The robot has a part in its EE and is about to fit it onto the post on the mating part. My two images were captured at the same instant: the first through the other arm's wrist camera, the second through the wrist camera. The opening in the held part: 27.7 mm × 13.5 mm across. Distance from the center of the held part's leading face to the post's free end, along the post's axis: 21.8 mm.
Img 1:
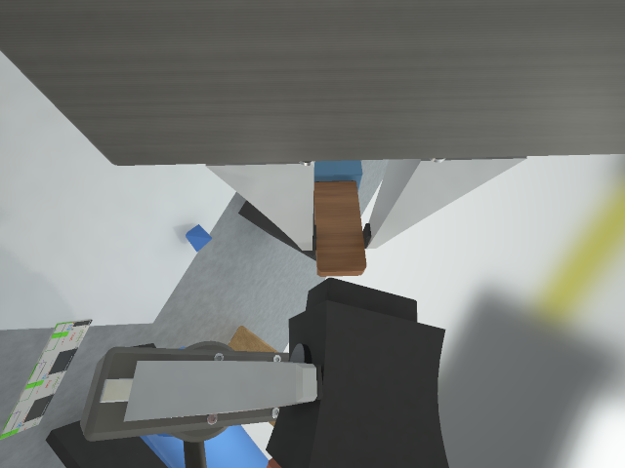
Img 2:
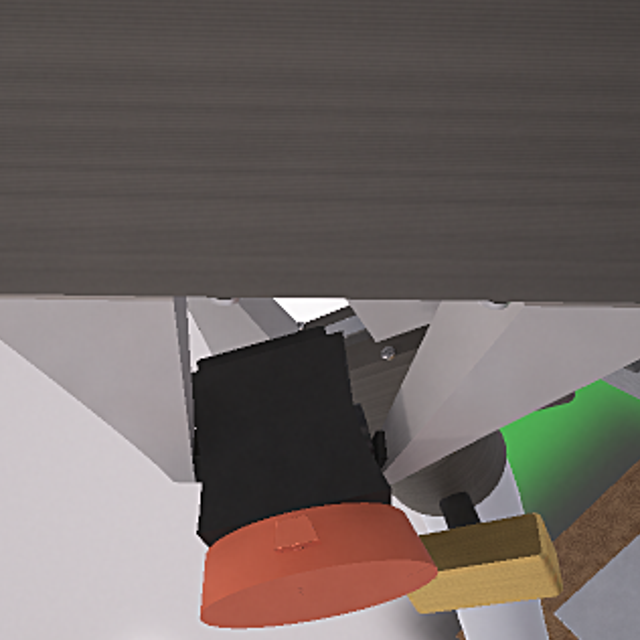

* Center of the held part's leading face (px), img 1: [360, 295]
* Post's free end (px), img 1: [341, 273]
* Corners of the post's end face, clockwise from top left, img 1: [321, 272], [363, 270], [360, 275], [320, 276]
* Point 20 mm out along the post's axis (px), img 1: [344, 312]
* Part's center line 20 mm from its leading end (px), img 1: [357, 352]
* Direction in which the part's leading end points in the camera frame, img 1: [0.14, -0.88, 0.46]
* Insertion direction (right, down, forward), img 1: [-0.03, -0.90, 0.44]
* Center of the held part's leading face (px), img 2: [266, 364]
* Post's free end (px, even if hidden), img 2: [183, 210]
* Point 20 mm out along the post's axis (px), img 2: [179, 274]
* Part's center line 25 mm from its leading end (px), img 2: [282, 441]
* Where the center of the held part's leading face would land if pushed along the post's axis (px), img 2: [265, 302]
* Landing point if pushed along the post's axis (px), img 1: [355, 242]

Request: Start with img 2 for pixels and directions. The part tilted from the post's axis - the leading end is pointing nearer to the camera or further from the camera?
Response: Further

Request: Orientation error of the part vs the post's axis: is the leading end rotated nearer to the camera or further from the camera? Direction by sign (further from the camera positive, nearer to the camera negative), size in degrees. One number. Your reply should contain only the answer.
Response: 5

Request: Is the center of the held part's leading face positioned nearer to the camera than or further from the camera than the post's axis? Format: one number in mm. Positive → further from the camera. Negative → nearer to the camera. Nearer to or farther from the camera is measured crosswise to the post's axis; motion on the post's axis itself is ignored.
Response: 34

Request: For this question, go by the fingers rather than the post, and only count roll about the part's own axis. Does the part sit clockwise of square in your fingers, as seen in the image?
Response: No

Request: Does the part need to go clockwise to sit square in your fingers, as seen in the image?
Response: Yes

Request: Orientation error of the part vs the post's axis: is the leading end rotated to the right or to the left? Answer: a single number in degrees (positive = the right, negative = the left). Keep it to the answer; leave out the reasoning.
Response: -9

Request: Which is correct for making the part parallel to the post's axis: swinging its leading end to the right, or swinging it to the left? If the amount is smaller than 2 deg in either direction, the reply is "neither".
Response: Right

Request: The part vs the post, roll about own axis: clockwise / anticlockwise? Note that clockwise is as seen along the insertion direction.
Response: Clockwise

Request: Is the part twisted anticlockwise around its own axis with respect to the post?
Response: No
